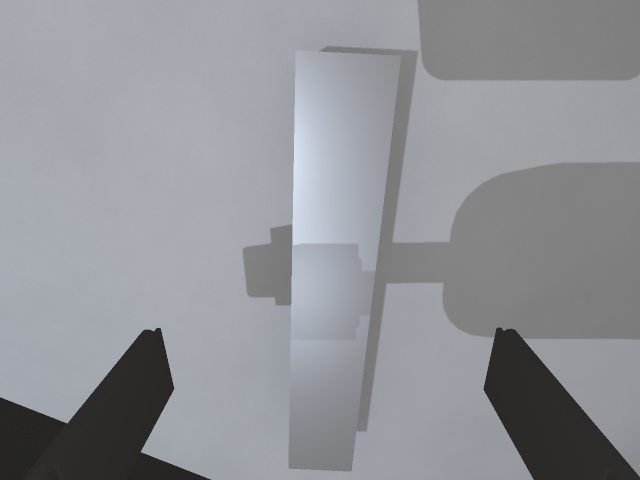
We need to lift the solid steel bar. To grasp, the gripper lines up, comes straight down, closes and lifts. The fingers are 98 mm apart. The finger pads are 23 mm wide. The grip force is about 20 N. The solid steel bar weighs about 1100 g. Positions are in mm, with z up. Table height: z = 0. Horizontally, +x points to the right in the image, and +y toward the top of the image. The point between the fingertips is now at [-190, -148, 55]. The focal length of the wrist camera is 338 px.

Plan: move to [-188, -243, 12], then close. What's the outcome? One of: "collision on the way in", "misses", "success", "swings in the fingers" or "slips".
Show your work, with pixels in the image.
Open fingertips: [236, 444] and [422, 445]
Their height above the table: 12 mm
Way in: clear.
The fingers overlap it by 13 mm from their tips.
Width at the pads: 31 mm
Once gripped, the pads press on it head-on.
Weight: about 1100 g
Center of mass: [330, 297], 87 mm horizontally from the middle of where it's gripped
That's more twist than the pads can resist.
Answer: swings in the fingers
